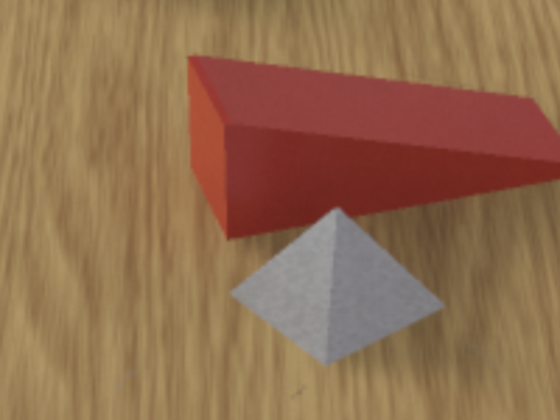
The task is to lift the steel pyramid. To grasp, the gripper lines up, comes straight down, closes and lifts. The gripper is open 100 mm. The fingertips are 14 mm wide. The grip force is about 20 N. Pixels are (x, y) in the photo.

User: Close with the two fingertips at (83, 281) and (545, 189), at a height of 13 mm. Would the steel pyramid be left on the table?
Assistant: Yes
